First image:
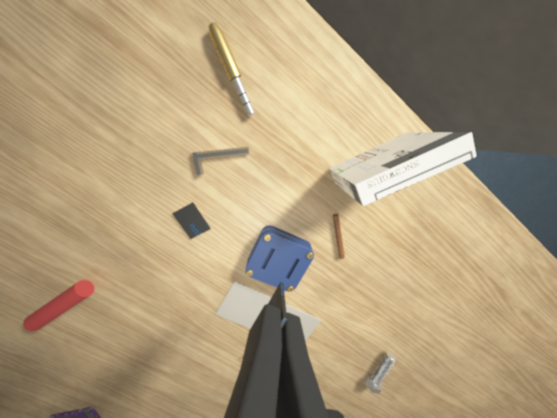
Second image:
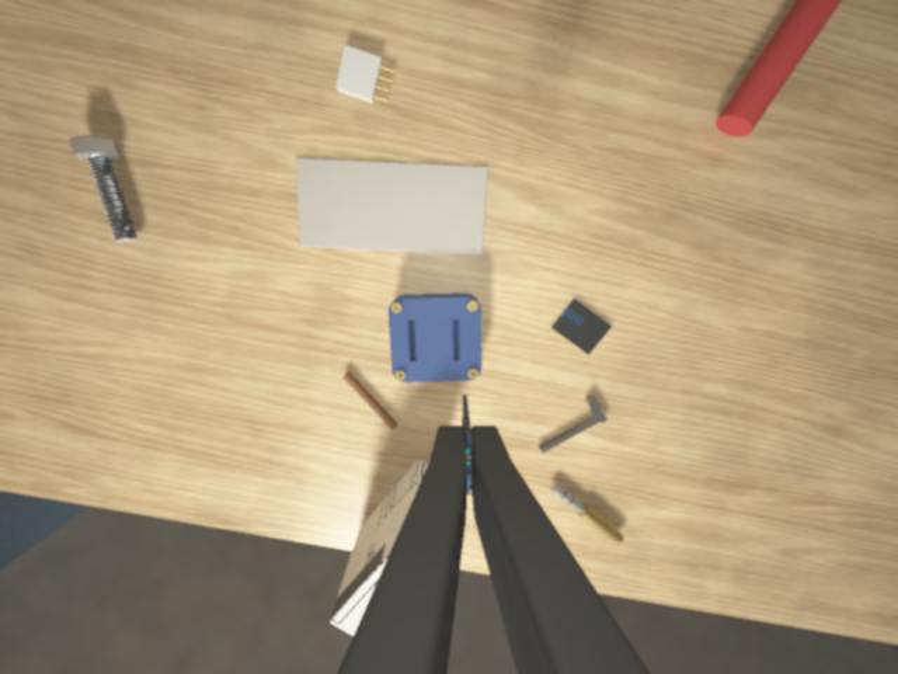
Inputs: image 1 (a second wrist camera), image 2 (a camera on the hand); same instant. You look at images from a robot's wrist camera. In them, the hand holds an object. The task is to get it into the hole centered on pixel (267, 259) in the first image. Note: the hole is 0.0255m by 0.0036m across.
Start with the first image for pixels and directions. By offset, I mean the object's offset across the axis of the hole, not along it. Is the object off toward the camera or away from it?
toward
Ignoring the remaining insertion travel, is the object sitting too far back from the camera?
No.
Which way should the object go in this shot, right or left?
It should go left.
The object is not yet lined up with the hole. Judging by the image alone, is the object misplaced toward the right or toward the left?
Toward the right
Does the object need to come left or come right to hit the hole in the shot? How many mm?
Left, 5.3 mm
